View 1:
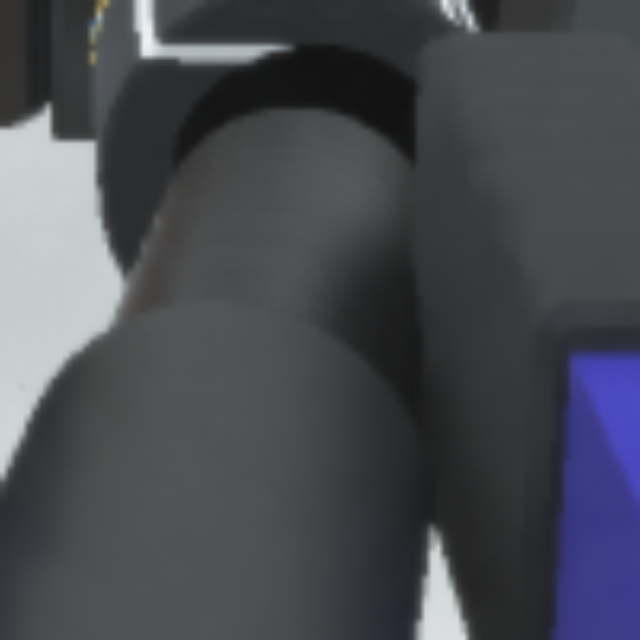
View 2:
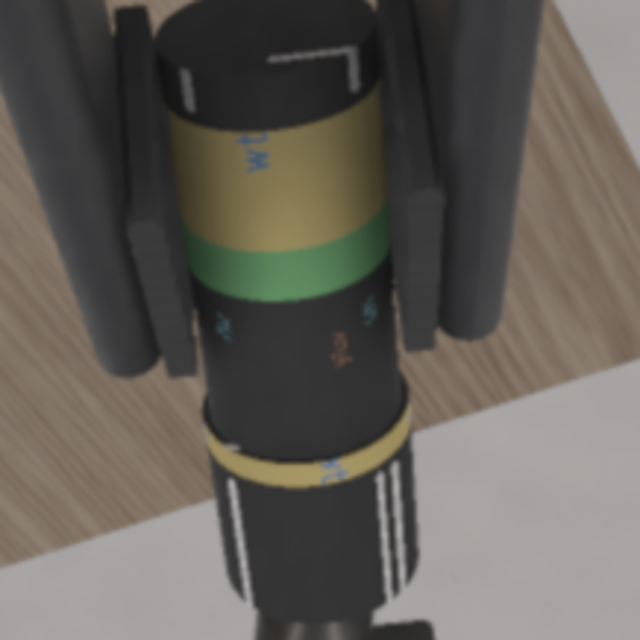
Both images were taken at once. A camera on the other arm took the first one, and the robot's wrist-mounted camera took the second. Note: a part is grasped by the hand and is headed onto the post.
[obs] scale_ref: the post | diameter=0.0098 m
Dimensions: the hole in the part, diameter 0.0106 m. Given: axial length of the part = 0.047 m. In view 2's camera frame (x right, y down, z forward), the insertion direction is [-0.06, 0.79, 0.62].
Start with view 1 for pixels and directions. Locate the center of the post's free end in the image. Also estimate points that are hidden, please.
[304, 221]

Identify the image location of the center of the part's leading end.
[313, 183]

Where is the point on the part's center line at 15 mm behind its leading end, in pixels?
[282, 66]

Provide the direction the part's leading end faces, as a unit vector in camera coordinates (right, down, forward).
[-0.02, 0.26, -0.96]

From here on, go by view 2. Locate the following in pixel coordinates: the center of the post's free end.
[318, 590]

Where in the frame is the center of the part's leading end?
[322, 558]

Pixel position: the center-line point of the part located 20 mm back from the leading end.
[300, 359]

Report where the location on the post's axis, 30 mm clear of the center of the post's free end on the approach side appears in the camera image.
[360, 288]

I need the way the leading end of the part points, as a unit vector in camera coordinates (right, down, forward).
[0.13, 0.79, 0.60]

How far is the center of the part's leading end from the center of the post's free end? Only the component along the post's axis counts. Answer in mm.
3.6 mm

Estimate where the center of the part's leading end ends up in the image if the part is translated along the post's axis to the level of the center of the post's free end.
[317, 591]

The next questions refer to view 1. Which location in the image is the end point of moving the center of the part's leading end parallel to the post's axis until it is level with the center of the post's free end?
[303, 217]

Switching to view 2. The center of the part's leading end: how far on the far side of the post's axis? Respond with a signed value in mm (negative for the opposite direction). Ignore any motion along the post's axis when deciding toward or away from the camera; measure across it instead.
-0.1

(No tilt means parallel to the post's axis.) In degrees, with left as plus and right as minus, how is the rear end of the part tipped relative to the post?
+10°

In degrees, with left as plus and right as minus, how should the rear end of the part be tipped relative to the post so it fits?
-10°
